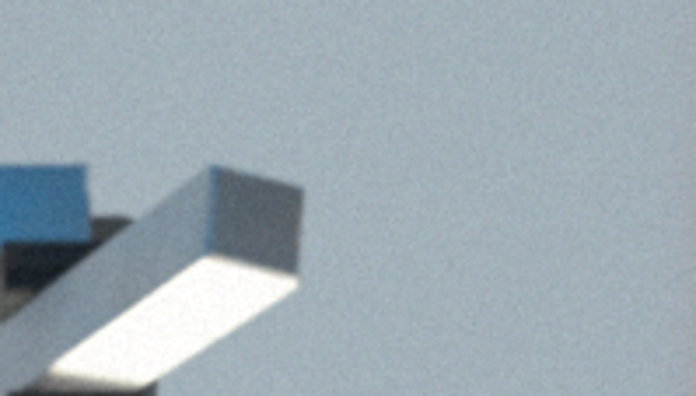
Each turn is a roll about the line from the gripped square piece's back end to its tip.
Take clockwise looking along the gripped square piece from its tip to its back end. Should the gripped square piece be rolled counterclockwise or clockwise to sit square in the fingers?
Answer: counterclockwise

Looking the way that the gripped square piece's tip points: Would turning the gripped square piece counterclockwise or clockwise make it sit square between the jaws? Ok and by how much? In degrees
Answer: 7° clockwise

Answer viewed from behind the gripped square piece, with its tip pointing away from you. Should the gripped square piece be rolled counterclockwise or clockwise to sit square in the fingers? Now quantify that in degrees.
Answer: 7° clockwise
